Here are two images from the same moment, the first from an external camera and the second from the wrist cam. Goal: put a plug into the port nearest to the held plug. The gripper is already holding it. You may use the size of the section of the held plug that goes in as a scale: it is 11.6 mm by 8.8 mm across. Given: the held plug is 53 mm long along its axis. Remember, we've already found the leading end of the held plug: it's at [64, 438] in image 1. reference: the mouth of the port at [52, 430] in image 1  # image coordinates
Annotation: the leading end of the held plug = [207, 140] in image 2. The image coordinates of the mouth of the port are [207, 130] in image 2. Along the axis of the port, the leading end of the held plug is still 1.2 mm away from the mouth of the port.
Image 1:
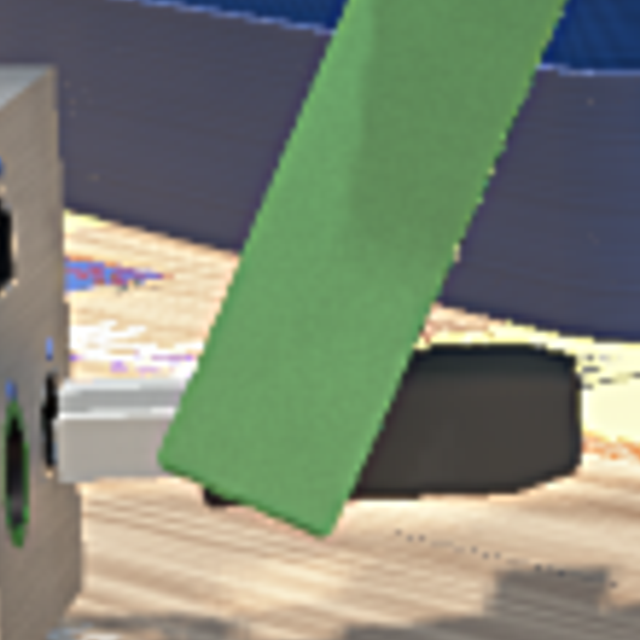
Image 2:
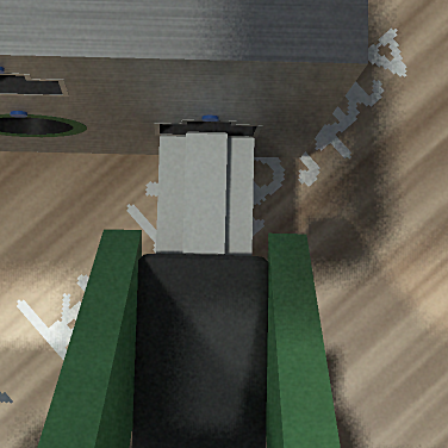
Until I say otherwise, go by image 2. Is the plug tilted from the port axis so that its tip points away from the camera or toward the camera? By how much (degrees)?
away, 1.2°
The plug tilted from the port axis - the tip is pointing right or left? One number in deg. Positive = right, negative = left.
+0.6
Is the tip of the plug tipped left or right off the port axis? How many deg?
right, 0.6°
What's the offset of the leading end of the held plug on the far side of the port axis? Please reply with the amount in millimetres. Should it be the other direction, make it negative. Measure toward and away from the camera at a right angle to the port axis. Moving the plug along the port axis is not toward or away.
+0.8
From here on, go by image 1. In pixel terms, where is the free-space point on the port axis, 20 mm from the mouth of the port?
[243, 425]
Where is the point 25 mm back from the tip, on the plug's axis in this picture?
[303, 427]
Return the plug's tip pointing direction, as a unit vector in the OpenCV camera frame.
[-0.99, 0.04, 0.16]
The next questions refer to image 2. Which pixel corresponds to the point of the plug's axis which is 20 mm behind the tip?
[203, 300]
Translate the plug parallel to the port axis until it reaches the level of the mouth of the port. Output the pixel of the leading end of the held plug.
[207, 131]
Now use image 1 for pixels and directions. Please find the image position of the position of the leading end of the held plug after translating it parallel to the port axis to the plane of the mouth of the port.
[53, 438]
